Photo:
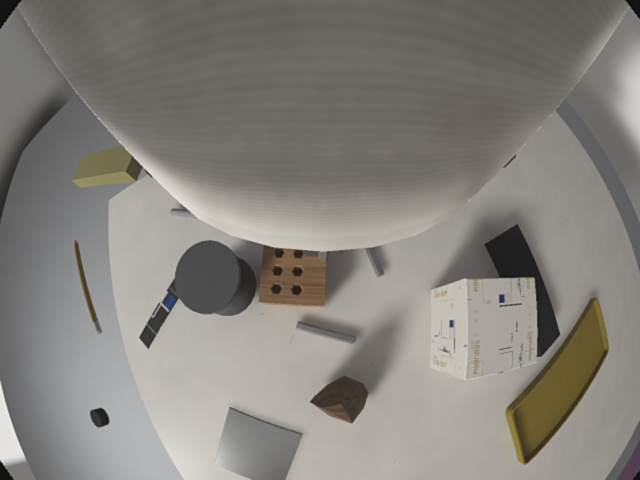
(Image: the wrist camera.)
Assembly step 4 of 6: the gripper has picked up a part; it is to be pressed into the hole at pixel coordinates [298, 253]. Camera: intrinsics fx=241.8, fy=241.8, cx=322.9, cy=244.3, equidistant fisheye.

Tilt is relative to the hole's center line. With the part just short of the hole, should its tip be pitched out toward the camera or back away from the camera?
Out toward the camera

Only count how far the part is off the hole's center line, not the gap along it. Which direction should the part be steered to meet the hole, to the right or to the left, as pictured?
It should be steered to the left.

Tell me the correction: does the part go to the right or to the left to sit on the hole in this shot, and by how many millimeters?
To the left, 17 millimeters

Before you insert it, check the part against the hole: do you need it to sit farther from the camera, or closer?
Farther
